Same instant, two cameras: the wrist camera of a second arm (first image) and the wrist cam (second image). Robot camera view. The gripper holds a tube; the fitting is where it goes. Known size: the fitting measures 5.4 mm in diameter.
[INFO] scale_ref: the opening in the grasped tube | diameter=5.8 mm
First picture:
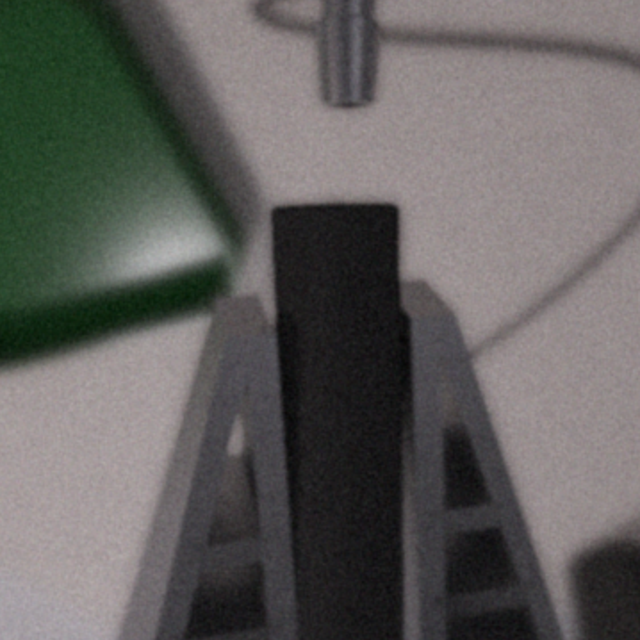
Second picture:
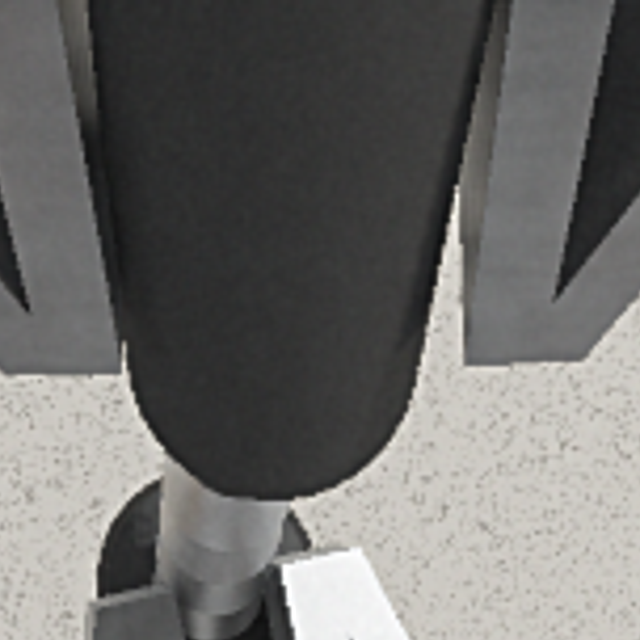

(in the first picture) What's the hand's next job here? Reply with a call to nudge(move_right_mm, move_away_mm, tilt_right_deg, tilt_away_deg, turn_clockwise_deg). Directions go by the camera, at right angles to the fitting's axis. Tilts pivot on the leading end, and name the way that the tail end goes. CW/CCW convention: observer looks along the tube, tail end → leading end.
nudge(1.0, -0.6, -1, -6, 0)
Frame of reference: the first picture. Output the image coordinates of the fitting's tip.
(348, 105)
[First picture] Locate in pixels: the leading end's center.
(334, 204)
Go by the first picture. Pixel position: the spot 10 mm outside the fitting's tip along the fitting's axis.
(348, 237)
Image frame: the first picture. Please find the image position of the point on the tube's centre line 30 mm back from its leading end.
(344, 560)
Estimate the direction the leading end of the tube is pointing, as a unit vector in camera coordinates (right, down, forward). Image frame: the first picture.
[-0.02, -0.97, -0.23]
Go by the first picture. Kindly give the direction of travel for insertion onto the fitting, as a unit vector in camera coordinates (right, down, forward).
[0.00, -0.99, -0.12]
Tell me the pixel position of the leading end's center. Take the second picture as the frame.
(272, 352)
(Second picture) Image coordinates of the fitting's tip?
(235, 439)
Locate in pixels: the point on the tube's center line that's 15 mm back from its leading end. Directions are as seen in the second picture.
(283, 115)
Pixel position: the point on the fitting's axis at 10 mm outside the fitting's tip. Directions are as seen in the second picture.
(251, 351)
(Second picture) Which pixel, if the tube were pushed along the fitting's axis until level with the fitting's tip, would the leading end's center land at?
(258, 416)
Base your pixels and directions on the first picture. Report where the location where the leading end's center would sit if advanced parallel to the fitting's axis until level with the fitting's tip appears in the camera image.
(334, 106)
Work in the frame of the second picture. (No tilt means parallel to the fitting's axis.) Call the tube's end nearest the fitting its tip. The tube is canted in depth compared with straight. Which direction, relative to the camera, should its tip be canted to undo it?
Away from the camera
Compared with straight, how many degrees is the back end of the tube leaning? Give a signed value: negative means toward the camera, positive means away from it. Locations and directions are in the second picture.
+5°
